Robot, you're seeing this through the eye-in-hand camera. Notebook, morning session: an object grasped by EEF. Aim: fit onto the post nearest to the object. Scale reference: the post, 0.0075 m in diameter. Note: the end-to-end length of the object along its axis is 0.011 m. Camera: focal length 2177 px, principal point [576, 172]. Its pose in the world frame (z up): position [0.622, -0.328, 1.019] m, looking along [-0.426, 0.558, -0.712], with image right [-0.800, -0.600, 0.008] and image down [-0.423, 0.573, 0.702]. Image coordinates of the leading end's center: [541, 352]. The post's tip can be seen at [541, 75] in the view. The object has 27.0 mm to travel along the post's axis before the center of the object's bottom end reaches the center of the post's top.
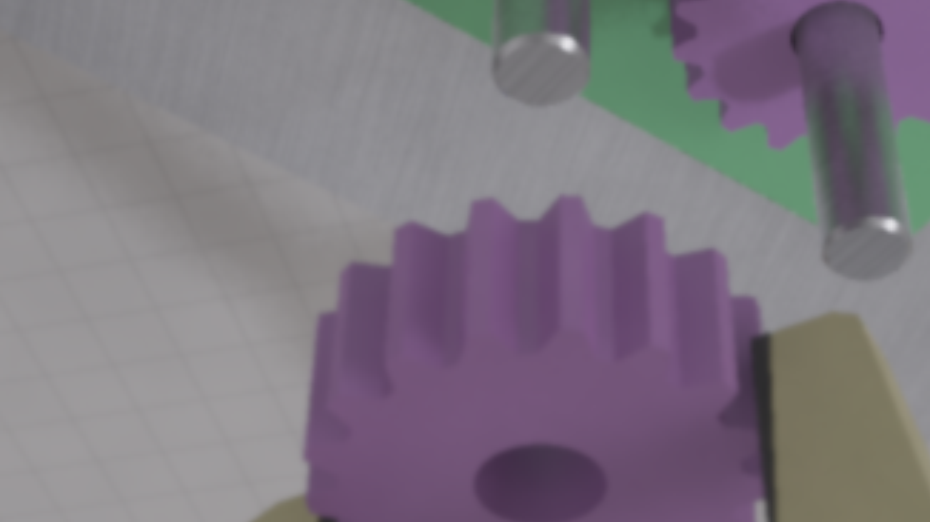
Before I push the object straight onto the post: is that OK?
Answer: Yes. It's lined up and straight, so push it straight on.
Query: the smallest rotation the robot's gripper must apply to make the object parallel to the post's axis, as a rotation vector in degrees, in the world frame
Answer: [0, 0, 0]
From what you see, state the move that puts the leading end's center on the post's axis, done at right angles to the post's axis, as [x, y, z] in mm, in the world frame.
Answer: [0.2, -0.1, 0.0]
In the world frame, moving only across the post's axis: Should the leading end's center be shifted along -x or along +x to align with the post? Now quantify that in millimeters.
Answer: +x, 0.2 mm
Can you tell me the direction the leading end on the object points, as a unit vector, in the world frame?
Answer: [0.00, 0.00, -1.00]
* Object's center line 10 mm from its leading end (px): [540, 474]
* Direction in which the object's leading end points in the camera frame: [-0.01, -0.70, 0.71]
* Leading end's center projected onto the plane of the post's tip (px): [542, 76]
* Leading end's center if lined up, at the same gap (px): [539, 350]
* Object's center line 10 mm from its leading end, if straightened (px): [540, 474]
